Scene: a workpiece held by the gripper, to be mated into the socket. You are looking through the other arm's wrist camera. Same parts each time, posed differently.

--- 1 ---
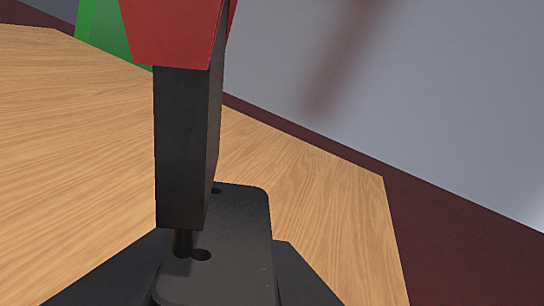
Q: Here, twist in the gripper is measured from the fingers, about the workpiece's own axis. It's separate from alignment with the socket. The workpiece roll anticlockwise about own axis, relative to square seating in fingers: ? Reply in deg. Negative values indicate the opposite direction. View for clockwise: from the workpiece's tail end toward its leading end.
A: 0
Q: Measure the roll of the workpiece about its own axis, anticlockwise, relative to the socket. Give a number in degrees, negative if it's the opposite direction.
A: 1
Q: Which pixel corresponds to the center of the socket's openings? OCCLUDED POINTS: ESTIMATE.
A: (208, 217)

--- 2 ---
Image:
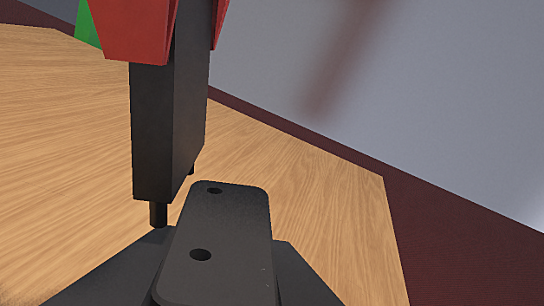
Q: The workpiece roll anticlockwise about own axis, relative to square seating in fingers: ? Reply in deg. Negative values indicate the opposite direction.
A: 2
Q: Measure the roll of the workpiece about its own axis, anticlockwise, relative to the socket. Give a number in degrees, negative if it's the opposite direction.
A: -2
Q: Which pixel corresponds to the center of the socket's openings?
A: (208, 217)
